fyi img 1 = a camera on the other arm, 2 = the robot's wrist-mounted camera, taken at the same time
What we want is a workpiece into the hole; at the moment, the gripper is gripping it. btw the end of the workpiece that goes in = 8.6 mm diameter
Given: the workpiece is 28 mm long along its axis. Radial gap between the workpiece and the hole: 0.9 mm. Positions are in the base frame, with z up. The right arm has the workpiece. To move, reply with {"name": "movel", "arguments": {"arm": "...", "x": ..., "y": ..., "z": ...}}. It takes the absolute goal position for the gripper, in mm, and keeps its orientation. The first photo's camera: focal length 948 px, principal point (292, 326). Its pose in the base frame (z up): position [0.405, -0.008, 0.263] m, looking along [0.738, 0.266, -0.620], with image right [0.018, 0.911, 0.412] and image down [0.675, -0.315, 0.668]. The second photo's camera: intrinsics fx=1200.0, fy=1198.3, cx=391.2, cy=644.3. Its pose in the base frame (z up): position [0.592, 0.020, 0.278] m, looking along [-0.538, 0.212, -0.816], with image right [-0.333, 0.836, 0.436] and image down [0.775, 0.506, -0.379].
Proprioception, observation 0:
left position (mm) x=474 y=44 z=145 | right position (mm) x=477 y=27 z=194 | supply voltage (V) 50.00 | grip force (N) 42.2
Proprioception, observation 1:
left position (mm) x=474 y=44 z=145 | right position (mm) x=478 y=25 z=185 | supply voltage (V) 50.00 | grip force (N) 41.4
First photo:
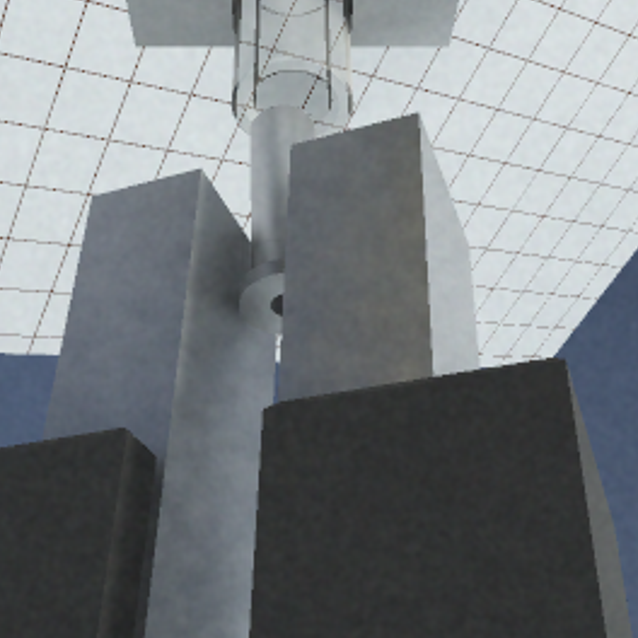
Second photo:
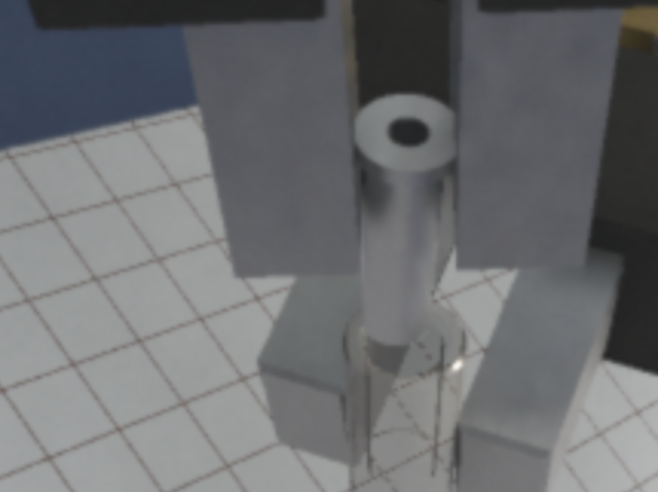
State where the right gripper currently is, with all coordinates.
x=478 y=25 z=185

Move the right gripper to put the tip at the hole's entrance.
{"name": "movel", "arguments": {"arm": "right", "x": 477, "y": 28, "z": 182}}
